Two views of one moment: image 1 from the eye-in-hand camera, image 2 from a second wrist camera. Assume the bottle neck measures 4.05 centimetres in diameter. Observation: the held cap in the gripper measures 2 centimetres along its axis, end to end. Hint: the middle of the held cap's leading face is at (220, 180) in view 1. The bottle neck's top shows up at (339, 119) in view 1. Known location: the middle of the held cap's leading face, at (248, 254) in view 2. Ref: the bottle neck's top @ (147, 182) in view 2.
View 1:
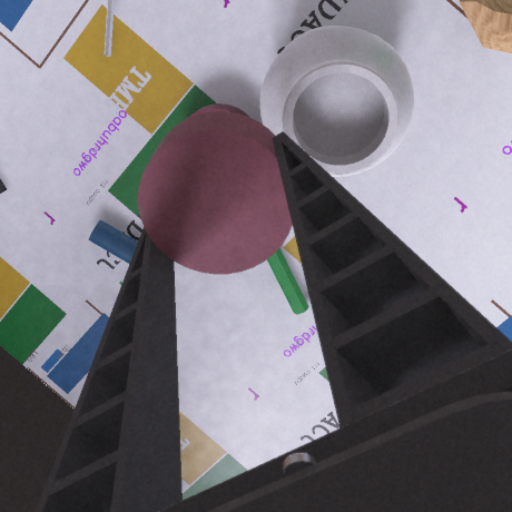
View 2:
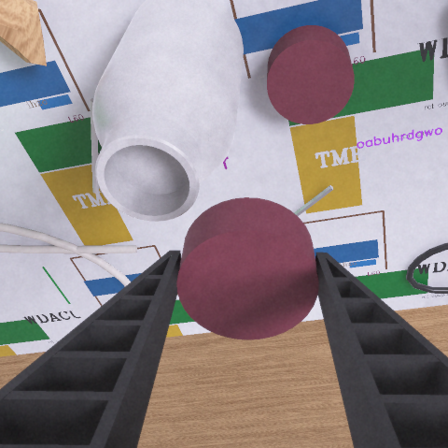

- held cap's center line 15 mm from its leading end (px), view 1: (216, 198)
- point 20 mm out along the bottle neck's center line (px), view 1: (342, 129)
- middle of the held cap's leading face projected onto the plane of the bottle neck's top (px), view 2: (251, 205)

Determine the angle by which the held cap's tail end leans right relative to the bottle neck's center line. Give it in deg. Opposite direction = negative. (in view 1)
3

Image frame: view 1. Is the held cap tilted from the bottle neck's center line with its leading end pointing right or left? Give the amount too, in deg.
3° left

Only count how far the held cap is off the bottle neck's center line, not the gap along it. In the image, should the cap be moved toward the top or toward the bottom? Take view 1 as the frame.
Top
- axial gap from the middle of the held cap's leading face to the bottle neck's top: 0.029 m

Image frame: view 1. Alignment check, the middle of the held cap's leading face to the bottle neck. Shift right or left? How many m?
0.038 m right
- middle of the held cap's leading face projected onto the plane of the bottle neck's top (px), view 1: (231, 161)
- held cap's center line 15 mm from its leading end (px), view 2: (248, 280)

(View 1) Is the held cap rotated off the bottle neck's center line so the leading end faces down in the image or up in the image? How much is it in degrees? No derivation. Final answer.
7° up

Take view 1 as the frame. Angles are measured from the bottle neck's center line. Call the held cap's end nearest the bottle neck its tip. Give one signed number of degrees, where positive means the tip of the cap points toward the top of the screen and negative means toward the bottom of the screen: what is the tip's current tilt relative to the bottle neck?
7

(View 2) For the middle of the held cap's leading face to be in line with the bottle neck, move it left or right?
left

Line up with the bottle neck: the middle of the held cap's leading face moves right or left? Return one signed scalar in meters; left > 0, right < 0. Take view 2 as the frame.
0.042
